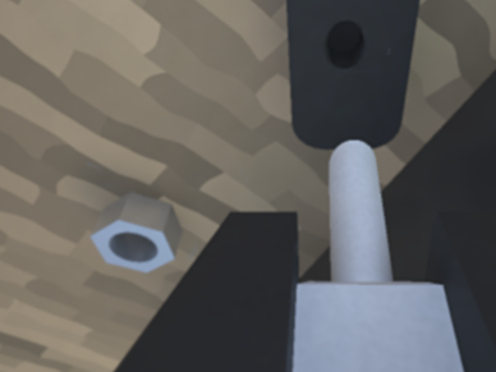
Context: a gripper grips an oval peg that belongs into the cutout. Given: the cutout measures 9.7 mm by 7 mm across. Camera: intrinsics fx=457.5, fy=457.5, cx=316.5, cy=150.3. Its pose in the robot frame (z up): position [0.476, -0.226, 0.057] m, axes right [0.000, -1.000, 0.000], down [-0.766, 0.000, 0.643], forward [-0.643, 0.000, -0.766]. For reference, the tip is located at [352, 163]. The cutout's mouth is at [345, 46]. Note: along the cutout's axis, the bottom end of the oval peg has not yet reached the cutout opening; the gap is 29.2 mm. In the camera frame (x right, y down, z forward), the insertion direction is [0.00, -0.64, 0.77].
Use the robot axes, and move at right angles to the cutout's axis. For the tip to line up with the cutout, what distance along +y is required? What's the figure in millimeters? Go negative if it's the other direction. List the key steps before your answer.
Move right ≈ 0.6 mm, along [0.12, -0.99, 0.00]
Move to the far side ≈ -2.5 mm, along [-0.99, -0.12, 0.00]
y: 0.6 × -0.99 + -2.5 × -0.12 = -0.3 mm
Final answer: -0.3
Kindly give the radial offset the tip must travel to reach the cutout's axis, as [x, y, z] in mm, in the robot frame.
[2.5, -0.3, 0.0]
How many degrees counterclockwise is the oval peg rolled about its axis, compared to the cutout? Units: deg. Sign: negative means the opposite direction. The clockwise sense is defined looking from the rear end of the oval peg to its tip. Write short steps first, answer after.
Across its tip, its midline runs from [333, 163] to [370, 164]
Matched to the cutout, that would run from [333, 163] to [370, 164]
So it's rolled about 0°
Final answer: 0
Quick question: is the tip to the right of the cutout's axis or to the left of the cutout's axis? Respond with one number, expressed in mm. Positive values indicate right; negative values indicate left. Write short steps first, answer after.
Tip at [352, 163], cutout at [345, 46]
Gap along the axis ≈ 29.2 mm
Pushed straight in, it lands at [342, 59]
Its miss has a component of 3.5 px left
Scale that way ≈ 5.45 px/mm
Offset = 3.5 / 5.45 = 0.6 mm
Final answer: -0.6
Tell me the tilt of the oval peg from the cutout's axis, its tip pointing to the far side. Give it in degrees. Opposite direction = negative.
1
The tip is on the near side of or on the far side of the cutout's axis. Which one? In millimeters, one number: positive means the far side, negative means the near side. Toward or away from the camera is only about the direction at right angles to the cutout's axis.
2.5
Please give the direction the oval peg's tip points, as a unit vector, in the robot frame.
[-0.02, -0.01, -1.00]
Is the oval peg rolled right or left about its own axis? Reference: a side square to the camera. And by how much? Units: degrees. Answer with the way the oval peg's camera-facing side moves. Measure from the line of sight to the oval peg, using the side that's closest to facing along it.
right, 6 degrees
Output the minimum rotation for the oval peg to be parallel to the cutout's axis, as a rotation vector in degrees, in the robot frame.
[0, -1, 0]
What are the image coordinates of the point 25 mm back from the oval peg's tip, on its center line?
[366, 336]
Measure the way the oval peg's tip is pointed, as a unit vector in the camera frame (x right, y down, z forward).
[0.01, -0.63, 0.78]
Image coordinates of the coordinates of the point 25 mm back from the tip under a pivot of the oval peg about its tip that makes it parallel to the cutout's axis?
[367, 339]
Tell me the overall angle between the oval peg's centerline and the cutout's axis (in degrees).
1 degree
